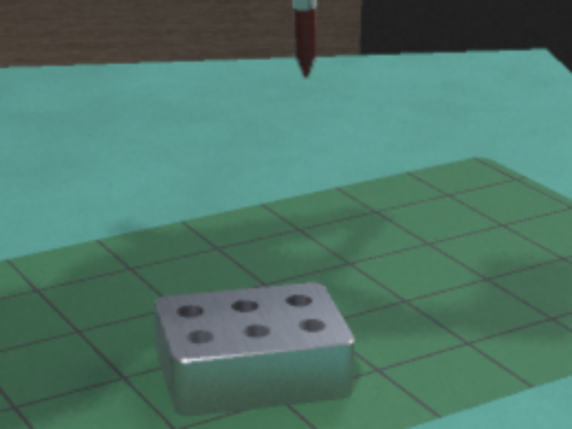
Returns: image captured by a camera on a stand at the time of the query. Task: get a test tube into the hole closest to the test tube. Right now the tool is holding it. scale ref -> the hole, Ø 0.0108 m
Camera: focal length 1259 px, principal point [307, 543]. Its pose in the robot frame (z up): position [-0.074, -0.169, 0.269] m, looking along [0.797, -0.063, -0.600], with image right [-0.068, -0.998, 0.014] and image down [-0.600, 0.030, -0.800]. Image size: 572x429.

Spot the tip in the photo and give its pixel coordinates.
[306, 78]

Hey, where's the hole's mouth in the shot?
[298, 300]

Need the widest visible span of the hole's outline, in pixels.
27 px

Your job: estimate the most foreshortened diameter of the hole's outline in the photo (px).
12 px

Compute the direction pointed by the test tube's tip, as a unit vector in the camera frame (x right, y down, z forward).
[0.02, 0.78, 0.63]

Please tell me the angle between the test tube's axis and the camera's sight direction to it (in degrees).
71°

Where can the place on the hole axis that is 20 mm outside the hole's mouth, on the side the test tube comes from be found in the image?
[299, 253]

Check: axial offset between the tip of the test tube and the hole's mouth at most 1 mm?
no

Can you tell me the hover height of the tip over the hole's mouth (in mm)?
86.3 mm

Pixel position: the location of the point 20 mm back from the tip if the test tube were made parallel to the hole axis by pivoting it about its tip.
[307, 19]

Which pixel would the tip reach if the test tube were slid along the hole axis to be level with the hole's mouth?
[303, 301]

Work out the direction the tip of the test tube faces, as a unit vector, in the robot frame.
[0.03, -0.04, -1.00]

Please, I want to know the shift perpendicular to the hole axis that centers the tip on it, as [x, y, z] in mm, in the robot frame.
[0.9, 1.7, 0.0]

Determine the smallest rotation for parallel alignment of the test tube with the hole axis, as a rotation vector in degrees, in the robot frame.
[2, 2, 0]
